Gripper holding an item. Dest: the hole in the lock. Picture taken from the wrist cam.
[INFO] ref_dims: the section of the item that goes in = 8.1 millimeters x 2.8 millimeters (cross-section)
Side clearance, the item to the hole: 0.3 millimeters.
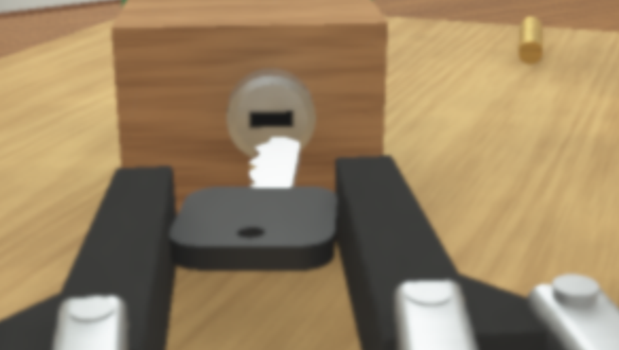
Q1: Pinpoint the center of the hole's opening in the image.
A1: (271,119)

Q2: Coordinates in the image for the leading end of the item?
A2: (278,145)

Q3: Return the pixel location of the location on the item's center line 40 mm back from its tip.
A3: (255,230)

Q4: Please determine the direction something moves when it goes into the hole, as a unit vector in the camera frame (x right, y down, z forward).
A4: [-0.02, -0.38, 0.92]

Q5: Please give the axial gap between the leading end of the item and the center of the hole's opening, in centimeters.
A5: 1.4 cm

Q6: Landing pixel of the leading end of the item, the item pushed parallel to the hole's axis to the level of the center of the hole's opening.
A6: (275,122)

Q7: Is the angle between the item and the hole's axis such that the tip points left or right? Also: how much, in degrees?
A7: Right, 7.0°

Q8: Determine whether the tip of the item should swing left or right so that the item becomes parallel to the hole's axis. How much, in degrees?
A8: Left, 7.0°

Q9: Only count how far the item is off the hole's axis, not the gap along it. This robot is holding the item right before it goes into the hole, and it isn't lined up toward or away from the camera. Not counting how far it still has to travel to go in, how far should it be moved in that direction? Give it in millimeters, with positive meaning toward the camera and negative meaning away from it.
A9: +1 mm

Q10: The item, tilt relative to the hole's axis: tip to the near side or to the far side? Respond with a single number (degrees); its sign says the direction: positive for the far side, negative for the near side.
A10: 1.1

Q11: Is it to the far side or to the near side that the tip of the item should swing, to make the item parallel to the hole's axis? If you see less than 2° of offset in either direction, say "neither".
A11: neither
